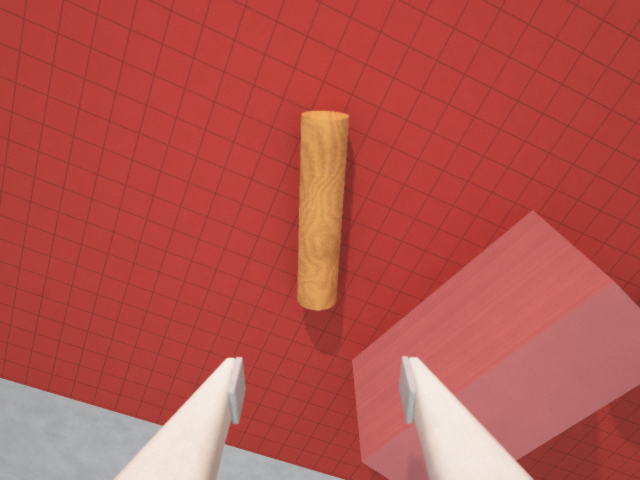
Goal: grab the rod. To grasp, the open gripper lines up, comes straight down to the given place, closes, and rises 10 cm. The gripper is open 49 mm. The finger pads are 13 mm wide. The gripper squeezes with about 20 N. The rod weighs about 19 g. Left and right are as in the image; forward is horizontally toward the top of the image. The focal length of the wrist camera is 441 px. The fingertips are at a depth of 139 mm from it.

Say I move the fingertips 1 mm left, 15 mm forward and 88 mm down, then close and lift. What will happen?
It's held firmly, and lifts cleanly.
